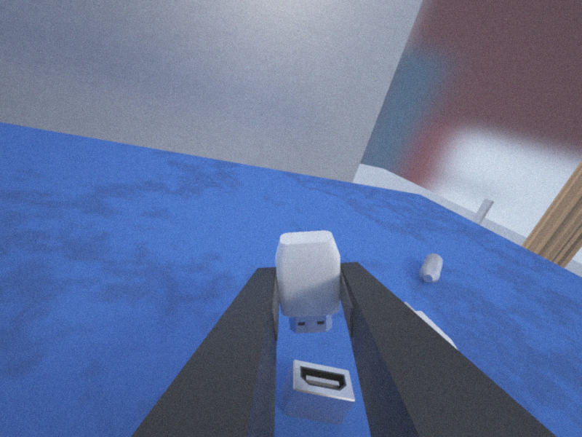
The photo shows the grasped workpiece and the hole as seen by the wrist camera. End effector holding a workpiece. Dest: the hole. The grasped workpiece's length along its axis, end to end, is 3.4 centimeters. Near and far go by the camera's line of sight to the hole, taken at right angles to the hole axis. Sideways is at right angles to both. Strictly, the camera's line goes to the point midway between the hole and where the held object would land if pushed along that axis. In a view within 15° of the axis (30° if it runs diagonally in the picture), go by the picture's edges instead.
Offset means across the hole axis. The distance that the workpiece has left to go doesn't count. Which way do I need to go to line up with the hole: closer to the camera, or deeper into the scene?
Closer to the camera.
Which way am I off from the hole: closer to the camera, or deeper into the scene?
Deeper into the scene.
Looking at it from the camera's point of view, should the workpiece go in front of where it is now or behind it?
front
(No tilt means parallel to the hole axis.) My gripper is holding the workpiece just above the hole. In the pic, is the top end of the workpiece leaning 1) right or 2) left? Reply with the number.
2
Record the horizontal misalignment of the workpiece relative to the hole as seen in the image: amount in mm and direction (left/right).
10 mm left
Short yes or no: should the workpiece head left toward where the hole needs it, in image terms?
No
